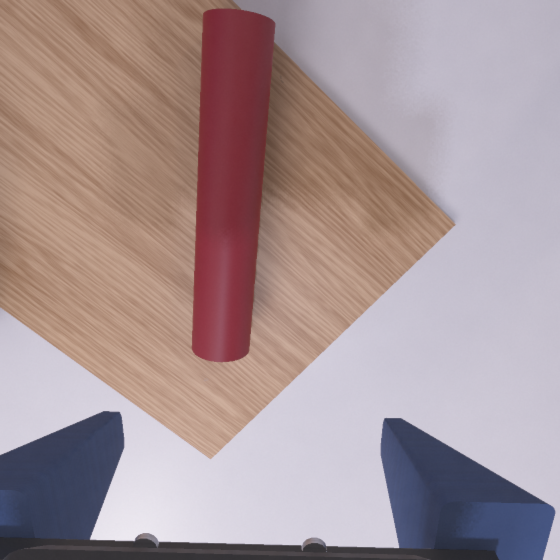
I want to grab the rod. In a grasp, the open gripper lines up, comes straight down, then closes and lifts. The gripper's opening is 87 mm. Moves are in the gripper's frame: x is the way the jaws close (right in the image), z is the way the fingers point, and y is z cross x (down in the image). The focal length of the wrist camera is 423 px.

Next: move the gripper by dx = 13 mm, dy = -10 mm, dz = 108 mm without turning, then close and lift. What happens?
A finger hits the rod on the way in.
